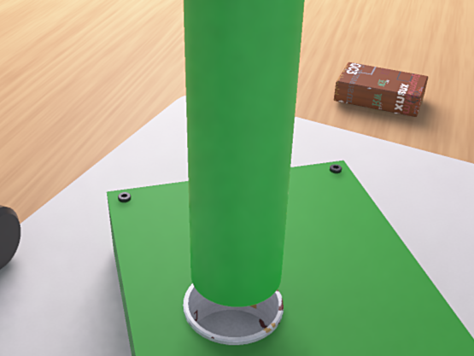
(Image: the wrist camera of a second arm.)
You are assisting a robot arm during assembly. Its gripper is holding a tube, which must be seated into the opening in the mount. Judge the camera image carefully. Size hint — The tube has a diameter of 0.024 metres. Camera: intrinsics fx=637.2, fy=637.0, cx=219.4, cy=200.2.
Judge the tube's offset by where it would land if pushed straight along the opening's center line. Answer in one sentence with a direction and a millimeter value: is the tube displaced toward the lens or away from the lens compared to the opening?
It is displaced 1.1 mm away from the lens.
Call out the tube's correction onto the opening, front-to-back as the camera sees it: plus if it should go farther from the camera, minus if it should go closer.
-1.1 mm
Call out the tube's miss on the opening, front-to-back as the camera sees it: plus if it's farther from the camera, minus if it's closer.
+1.1 mm
